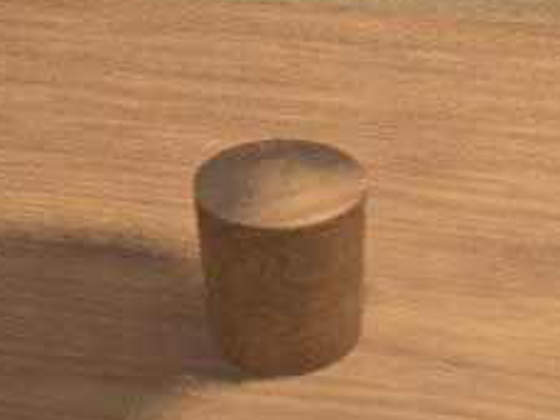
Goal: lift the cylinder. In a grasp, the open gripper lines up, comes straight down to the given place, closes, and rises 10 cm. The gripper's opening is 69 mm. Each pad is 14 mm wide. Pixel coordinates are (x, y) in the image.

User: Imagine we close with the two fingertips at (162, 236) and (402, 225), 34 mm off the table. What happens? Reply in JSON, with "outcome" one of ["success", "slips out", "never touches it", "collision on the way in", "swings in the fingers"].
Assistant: {"outcome": "success"}
